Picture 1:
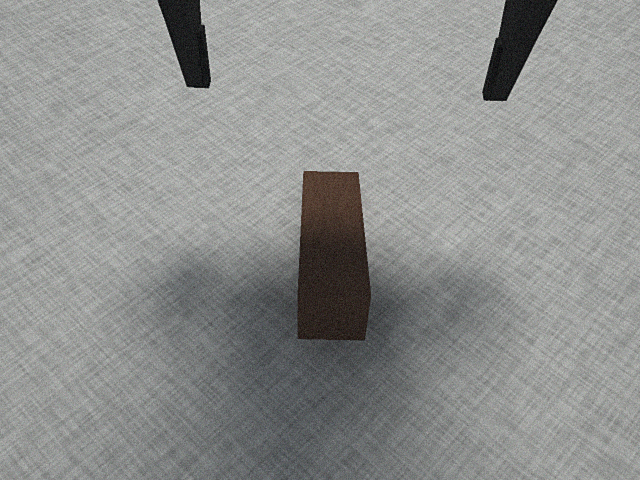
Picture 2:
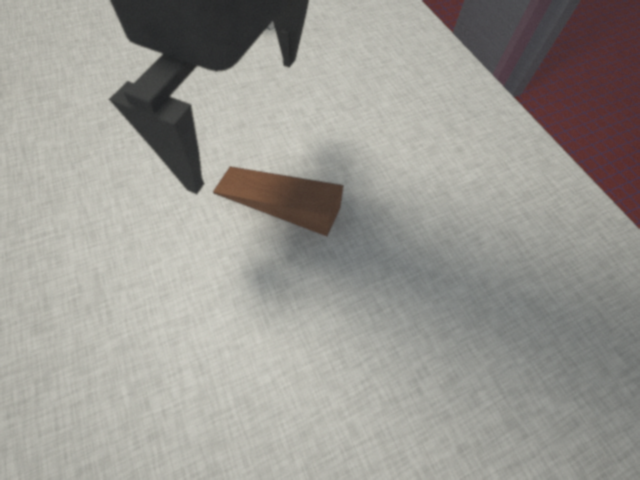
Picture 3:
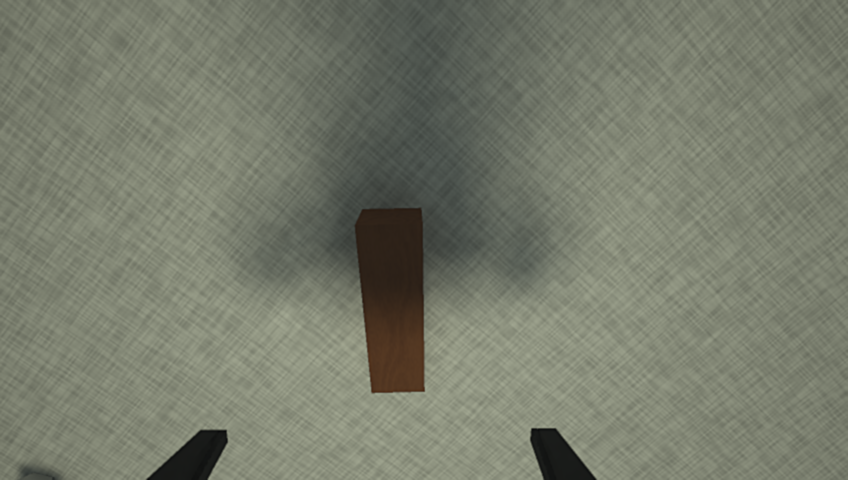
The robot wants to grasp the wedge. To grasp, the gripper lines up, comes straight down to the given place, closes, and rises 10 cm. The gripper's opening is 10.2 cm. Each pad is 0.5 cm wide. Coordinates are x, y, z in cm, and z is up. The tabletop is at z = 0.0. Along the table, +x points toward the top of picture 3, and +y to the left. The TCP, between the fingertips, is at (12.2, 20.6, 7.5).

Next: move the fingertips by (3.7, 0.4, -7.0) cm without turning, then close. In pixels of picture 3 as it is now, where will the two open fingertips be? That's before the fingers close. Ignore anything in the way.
(266, 262) and (489, 263)

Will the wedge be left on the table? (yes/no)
no

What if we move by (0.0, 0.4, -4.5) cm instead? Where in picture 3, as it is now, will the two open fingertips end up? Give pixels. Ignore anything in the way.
(257, 363) and (495, 363)

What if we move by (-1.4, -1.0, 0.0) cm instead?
(261, 469) and (555, 467)

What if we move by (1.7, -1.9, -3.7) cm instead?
(305, 334) and (557, 335)

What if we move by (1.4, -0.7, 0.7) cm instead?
(235, 412) and (558, 411)

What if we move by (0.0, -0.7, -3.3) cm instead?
(276, 379) and (528, 379)

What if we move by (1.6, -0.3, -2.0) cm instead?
(252, 362) and (529, 362)
